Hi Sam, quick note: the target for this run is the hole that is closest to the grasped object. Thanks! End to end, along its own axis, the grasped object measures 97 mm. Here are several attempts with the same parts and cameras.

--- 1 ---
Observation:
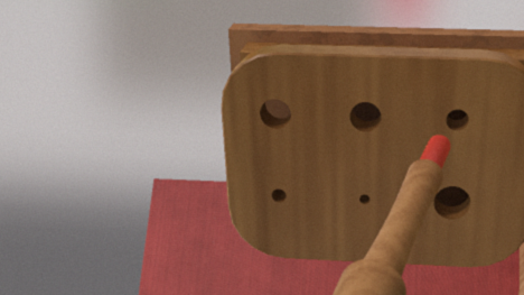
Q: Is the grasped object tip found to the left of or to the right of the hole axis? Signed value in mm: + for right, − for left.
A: -3.7
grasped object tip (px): [439, 145]

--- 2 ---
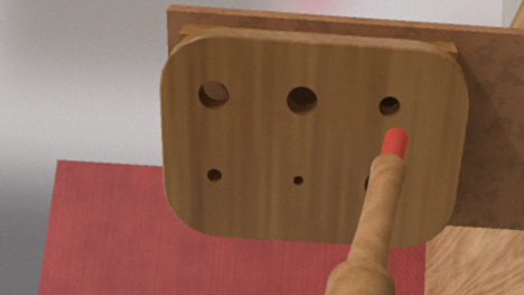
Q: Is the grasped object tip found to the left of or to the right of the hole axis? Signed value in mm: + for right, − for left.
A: 0.6
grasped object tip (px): [396, 137]

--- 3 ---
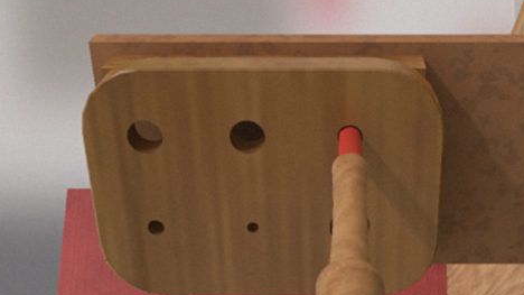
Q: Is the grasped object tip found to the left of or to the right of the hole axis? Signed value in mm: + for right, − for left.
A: 0.0
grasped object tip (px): [350, 137]

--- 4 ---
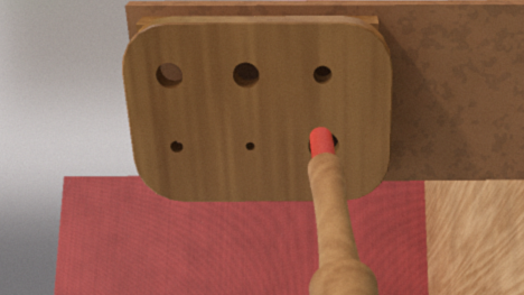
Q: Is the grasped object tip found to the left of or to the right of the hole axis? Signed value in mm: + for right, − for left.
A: 0.1
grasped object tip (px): [320, 137]

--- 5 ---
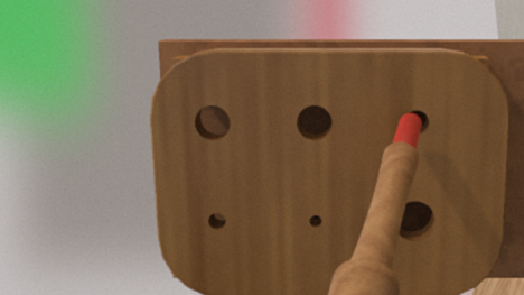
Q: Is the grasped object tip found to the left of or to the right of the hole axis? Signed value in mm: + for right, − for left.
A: -1.4
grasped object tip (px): [410, 123]

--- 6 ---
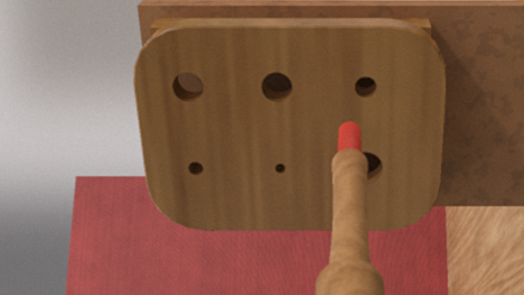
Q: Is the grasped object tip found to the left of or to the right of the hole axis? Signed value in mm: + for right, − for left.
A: -3.5
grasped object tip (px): [349, 131]

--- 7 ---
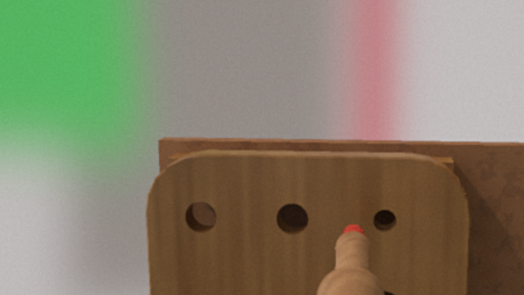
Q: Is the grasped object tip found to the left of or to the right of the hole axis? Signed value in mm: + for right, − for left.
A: -6.0
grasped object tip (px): [353, 235]

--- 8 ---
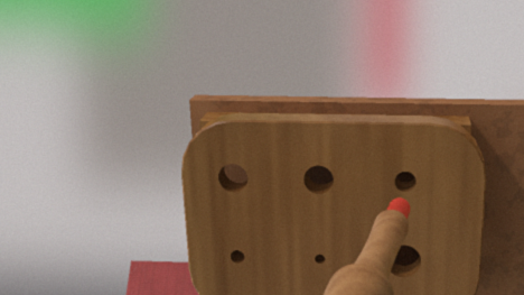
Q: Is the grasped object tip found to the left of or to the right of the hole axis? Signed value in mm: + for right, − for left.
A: -1.0
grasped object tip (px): [399, 208]
